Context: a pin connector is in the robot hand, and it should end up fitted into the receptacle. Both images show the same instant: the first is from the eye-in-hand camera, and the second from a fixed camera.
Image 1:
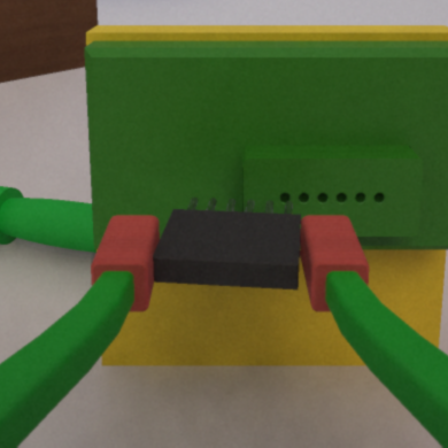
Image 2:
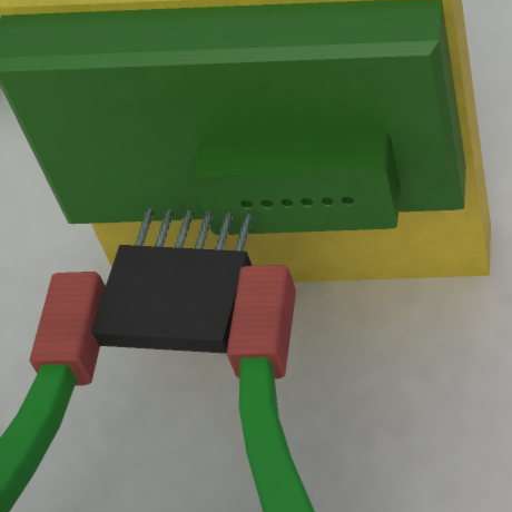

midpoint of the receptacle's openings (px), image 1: (332, 198)
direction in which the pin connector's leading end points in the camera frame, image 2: [0.09, -0.82, 0.56]
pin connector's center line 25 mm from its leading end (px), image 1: (225, 269)
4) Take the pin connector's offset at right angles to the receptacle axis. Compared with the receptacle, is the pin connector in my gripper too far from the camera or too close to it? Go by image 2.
It's too far from the camera.
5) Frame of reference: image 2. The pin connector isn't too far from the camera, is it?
Yes, it is.
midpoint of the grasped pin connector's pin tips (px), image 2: (199, 213)
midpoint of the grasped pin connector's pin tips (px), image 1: (241, 202)
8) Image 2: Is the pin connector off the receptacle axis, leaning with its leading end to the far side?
no
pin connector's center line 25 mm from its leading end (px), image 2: (162, 336)
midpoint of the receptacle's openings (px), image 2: (297, 203)
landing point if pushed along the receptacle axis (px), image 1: (241, 200)
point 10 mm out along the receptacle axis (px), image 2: (290, 248)
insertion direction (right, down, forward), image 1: [0.00, -0.24, 0.97]
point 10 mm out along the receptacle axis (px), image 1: (340, 218)
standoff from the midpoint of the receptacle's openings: 1.2 mm
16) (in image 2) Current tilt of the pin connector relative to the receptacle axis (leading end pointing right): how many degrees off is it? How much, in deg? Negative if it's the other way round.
4.8
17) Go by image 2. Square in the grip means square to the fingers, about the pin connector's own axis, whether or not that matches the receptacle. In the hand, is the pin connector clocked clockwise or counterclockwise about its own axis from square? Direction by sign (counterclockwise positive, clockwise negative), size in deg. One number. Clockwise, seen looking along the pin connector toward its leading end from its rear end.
0.2
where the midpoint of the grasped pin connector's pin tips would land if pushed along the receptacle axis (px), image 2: (200, 208)
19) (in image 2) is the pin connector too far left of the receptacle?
yes
